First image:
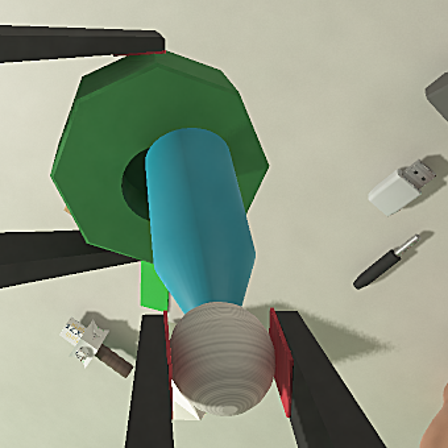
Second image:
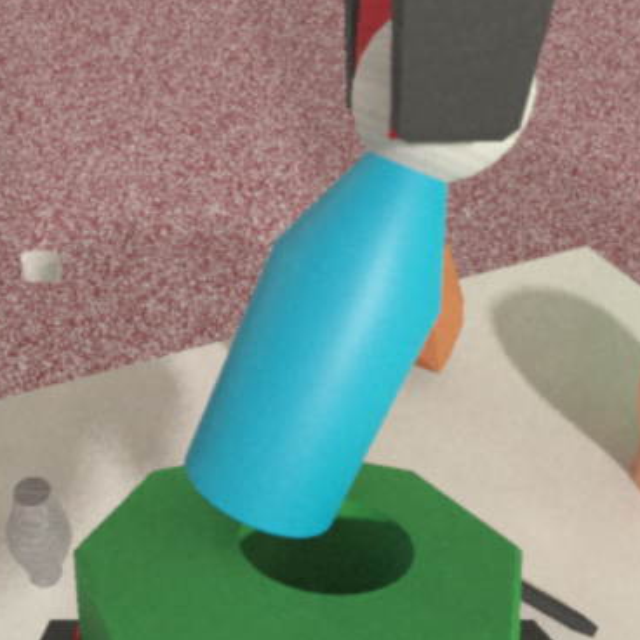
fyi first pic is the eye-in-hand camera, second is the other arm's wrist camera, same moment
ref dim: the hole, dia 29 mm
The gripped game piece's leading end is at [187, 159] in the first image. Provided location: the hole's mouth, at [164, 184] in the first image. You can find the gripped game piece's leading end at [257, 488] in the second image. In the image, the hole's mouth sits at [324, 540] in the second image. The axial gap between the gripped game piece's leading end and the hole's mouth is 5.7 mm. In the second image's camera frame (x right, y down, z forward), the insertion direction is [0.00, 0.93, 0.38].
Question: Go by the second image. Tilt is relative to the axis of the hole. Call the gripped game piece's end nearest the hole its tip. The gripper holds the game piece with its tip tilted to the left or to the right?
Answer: The tip is tilted to the left.

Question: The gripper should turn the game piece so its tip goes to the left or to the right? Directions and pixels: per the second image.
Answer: So the tip goes to the right.

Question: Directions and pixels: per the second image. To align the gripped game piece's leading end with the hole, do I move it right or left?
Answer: right

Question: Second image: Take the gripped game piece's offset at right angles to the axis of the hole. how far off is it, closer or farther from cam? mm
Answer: farther, 6 mm
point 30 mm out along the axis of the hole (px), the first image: [172, 226]
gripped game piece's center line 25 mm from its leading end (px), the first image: [197, 217]
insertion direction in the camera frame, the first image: [-0.01, -0.32, 0.95]
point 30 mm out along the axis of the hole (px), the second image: [337, 373]
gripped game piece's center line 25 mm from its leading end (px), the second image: [316, 362]
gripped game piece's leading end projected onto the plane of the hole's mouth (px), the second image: [256, 516]
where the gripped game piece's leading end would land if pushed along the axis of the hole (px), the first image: [185, 153]

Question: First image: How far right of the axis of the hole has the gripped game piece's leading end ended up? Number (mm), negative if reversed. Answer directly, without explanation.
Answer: 10
